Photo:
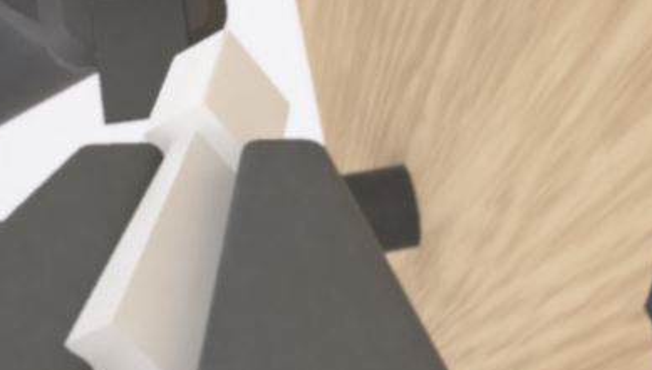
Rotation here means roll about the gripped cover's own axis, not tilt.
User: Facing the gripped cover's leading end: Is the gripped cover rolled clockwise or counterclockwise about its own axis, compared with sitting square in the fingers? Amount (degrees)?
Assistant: clockwise, 31°
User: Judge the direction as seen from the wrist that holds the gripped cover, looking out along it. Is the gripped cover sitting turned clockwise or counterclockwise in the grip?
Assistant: counterclockwise
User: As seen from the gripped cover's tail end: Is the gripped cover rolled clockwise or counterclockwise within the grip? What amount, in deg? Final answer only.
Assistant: counterclockwise, 31°
